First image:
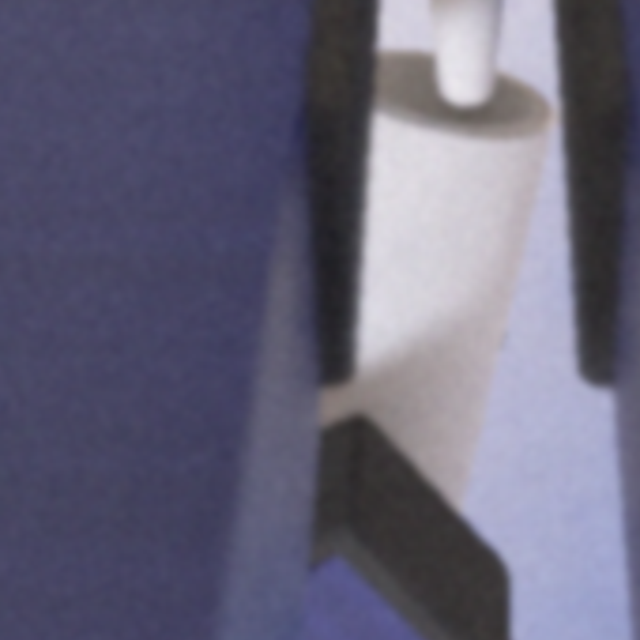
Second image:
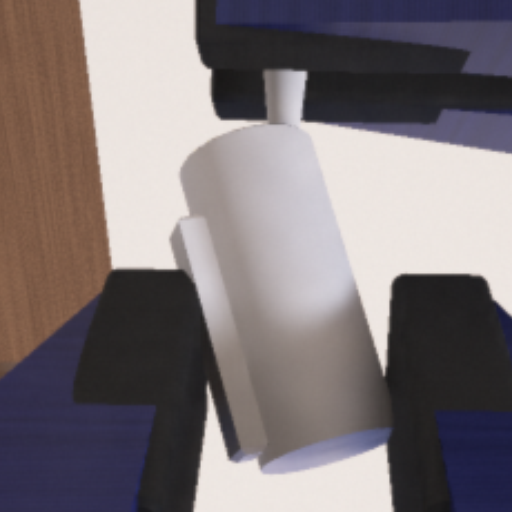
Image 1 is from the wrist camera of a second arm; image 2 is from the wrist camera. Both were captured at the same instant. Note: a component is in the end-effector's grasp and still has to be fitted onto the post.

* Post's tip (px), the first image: (466, 87)
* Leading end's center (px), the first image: (447, 88)
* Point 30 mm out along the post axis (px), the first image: (466, 466)
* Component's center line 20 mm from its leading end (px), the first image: (379, 395)
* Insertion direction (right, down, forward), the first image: [0.00, -0.85, -0.53]
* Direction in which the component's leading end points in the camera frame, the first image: [0.21, -0.94, -0.26]
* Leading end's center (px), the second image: (245, 157)
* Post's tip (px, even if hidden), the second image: (284, 131)
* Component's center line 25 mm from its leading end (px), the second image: (318, 409)
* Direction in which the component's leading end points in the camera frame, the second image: [-0.27, -0.94, 0.22]
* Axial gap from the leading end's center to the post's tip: 3 mm
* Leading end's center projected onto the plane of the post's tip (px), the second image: (245, 128)
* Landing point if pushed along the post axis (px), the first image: (447, 49)

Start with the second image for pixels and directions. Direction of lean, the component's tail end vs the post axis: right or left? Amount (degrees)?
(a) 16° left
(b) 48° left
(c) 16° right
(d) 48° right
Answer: c

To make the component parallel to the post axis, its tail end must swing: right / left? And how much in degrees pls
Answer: Left, 16°

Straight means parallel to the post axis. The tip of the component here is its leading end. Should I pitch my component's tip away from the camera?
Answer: No.

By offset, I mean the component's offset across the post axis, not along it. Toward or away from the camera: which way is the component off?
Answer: Toward the camera

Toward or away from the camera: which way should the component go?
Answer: Away from the camera
